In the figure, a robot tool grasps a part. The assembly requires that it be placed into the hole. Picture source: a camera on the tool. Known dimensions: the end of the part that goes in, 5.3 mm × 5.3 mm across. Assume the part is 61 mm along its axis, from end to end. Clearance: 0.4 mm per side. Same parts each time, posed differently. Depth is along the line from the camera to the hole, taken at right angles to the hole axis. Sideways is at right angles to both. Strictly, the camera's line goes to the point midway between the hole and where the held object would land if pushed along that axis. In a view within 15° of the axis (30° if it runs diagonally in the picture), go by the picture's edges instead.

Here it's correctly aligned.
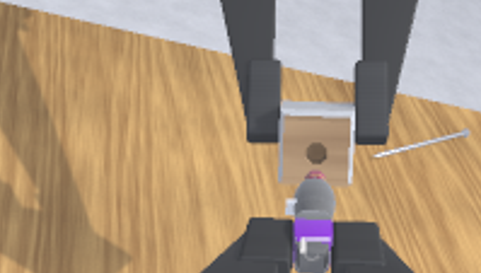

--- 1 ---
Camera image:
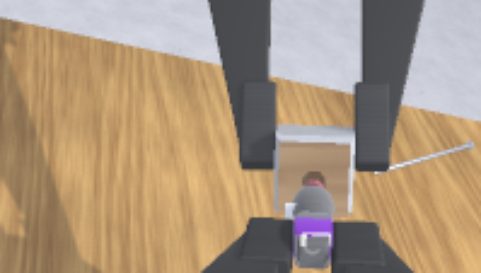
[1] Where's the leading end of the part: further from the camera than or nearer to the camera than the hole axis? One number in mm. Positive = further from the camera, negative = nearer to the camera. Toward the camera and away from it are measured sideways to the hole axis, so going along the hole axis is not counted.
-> -1.5
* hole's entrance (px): (313, 182)

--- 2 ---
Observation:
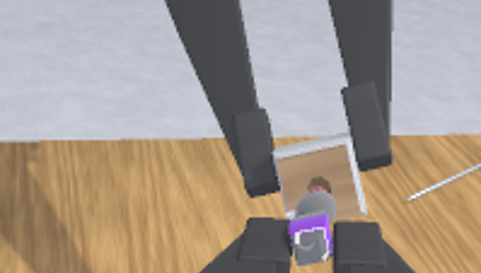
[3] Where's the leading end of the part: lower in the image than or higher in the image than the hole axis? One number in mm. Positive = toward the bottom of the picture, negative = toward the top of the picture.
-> 0.1
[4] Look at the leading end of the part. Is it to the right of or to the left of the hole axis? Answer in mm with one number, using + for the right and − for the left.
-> 0.0
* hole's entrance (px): (318, 189)

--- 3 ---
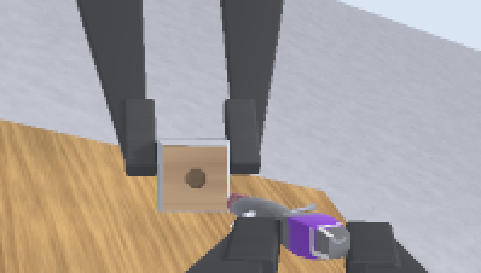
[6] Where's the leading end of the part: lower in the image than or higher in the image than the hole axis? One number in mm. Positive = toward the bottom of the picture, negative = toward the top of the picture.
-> 2.0
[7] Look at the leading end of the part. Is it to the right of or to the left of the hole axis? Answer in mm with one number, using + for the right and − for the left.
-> 7.7
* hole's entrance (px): (195, 178)

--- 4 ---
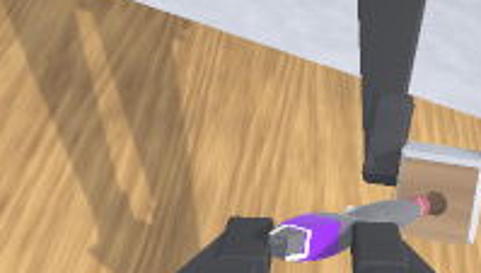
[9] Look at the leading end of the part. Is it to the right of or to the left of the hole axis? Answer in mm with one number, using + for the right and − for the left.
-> -2.8
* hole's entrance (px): (434, 204)

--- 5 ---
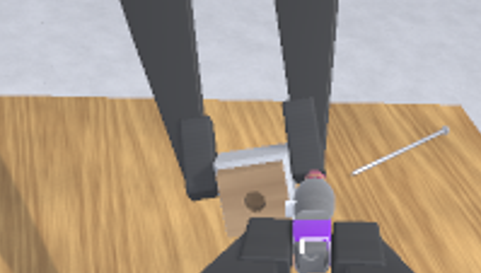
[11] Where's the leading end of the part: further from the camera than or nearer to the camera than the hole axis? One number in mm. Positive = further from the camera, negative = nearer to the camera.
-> -16.4
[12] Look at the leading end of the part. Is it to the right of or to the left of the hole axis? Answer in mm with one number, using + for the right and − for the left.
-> 15.3
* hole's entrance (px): (254, 202)

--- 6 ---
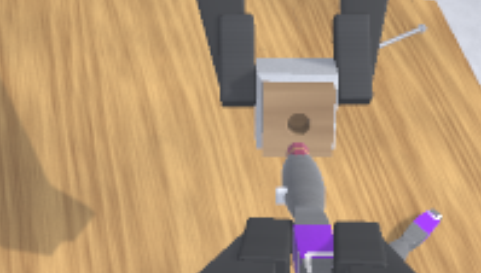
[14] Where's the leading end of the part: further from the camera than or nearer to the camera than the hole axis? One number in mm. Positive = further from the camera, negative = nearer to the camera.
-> 0.1
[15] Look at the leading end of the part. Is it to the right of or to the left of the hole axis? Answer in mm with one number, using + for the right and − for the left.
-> -1.5
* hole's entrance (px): (298, 124)

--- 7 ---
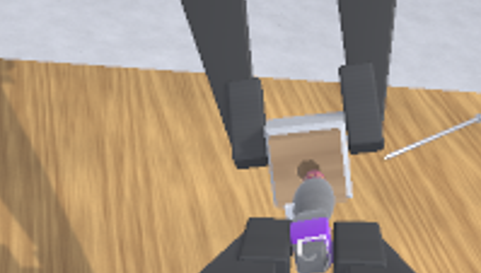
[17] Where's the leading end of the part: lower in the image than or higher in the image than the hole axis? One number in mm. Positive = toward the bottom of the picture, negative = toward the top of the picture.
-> -0.5
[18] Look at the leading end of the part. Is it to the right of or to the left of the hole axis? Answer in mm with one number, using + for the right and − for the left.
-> 1.8
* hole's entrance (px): (308, 171)
